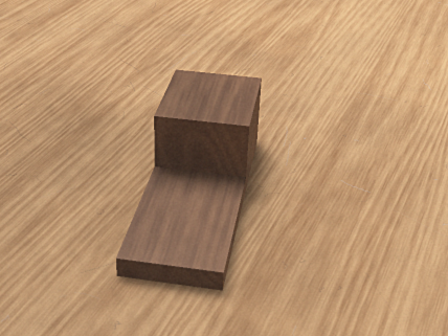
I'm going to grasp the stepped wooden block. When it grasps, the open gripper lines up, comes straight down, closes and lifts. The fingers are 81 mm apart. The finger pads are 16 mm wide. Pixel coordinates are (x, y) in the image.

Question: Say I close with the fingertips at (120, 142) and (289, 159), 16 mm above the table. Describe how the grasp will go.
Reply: It's held firmly, and lifts cleanly.
